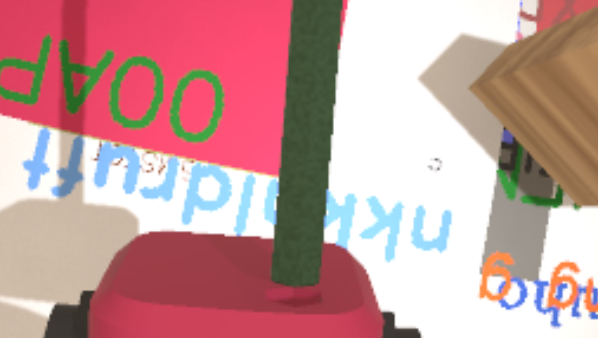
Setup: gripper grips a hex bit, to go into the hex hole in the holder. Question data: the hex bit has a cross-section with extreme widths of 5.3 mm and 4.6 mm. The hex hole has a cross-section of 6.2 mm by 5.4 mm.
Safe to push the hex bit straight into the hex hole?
Yes. It's lined up and straight, so slide it straight in.
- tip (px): (294, 280)
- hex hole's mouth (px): (294, 296)
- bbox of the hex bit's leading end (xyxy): [270, 272, 318, 288]
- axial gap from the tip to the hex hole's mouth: 2 mm
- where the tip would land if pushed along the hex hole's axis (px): (293, 295)
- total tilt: 1 degree
